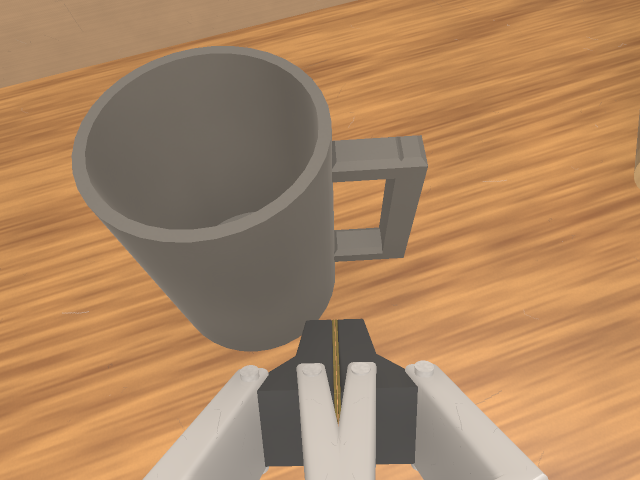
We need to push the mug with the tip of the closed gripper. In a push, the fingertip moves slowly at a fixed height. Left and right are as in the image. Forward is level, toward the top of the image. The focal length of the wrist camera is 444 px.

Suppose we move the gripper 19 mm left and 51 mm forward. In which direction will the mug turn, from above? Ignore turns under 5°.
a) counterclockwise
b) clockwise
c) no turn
a

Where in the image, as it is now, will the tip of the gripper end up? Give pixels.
[280, 216]
